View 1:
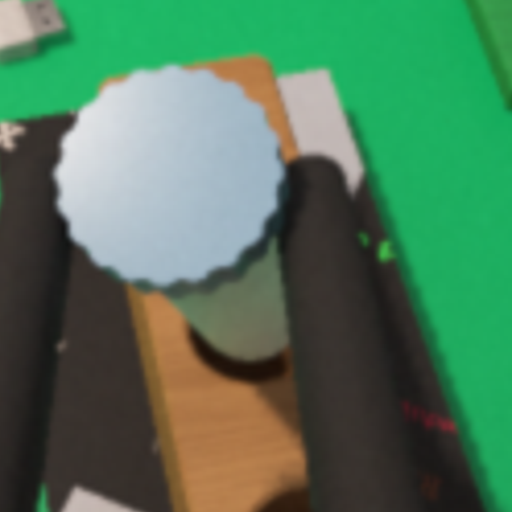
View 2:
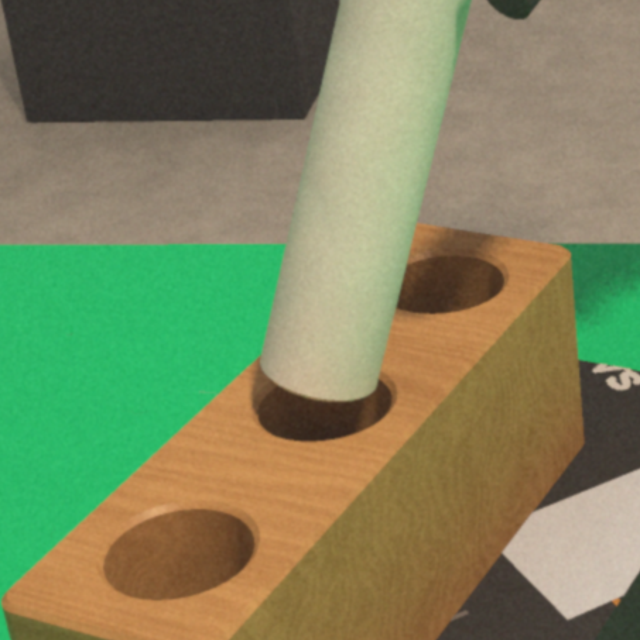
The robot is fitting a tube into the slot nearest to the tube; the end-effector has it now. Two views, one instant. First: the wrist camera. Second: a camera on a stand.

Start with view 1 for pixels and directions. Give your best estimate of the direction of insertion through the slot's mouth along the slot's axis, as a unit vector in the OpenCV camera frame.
[0.00, 0.52, 0.86]
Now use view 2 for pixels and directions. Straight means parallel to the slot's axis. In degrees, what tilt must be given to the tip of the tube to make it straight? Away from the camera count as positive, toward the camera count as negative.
+5°
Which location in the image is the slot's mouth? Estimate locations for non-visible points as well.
[324, 400]
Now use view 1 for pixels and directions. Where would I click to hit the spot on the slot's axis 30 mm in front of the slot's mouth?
[259, 256]
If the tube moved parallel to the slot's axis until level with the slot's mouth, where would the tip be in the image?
[249, 319]
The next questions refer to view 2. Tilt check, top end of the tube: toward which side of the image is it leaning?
Right
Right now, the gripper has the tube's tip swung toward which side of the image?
Left
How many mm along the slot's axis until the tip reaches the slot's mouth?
6 mm
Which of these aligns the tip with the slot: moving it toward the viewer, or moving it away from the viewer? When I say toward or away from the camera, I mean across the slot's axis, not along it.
away
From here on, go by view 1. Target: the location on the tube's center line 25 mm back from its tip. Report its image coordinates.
[237, 284]
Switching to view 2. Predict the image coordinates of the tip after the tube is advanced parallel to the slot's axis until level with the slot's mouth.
[321, 403]
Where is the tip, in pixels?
[317, 376]
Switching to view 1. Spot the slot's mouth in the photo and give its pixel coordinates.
[250, 324]
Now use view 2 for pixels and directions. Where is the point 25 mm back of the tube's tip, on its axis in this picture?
[344, 261]
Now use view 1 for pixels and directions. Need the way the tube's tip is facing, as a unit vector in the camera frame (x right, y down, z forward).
[0.17, 0.23, 0.96]
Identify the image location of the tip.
[250, 306]
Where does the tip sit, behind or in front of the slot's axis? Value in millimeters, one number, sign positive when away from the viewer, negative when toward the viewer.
1
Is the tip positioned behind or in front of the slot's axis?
behind
